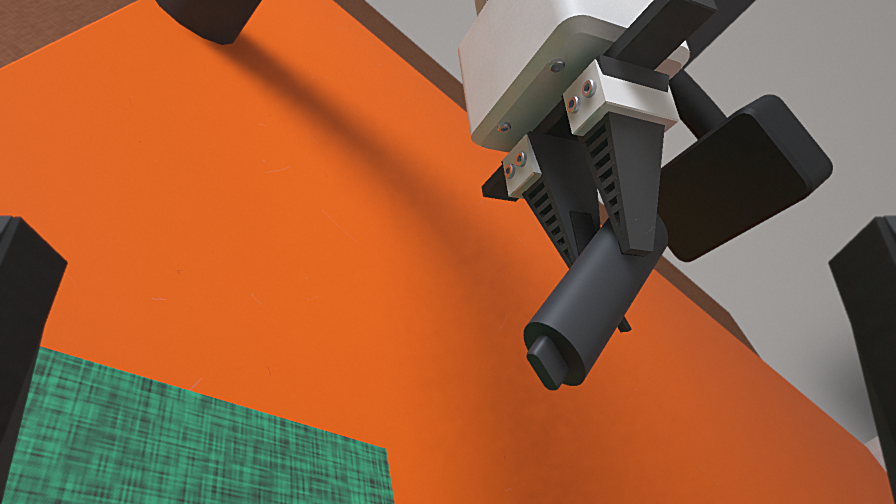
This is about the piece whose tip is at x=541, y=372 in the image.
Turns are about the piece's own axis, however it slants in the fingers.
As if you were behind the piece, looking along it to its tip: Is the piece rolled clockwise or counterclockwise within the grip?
Counterclockwise
